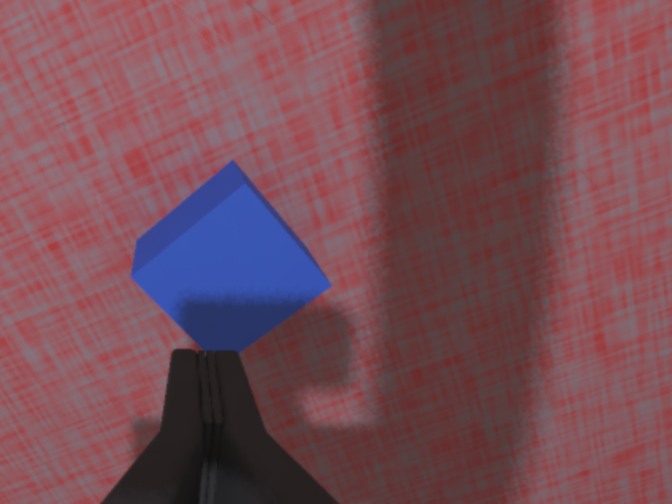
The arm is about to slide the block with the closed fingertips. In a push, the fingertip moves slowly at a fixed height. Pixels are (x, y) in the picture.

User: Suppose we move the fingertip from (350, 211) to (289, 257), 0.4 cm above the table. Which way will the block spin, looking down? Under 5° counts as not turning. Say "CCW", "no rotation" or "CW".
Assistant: CW
